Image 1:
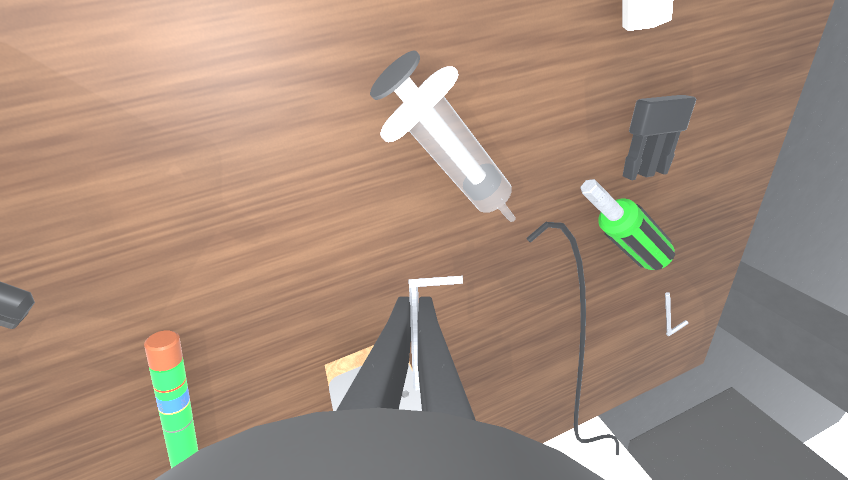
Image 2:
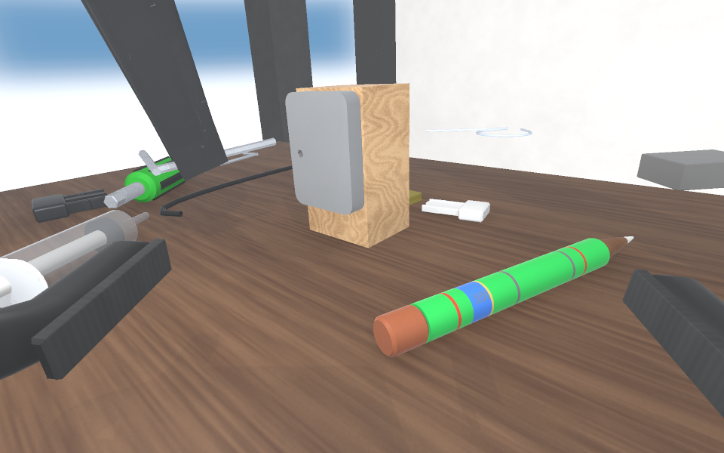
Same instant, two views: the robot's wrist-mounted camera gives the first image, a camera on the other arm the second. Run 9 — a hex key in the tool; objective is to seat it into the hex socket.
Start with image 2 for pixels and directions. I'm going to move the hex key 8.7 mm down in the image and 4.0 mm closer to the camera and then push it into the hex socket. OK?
No. Tilt the hex key's tail end 2.5° up in the image and 11.9° closer to the camera, pivoting on its tip. Roll it 13.9° counterclockwise, as seen from its tail end. Then make that move, and slide it straight in.
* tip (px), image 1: (417, 387)
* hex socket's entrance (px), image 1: (405, 393)
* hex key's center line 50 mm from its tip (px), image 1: (413, 296)
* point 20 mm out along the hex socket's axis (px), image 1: (396, 367)
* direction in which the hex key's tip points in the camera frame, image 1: [0.02, 0.90, 0.43]
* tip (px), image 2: (274, 141)
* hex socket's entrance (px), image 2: (300, 154)
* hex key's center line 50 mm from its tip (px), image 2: (171, 166)
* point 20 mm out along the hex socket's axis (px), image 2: (268, 161)
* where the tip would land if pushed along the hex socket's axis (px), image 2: (291, 138)
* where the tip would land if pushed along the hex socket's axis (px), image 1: (421, 401)
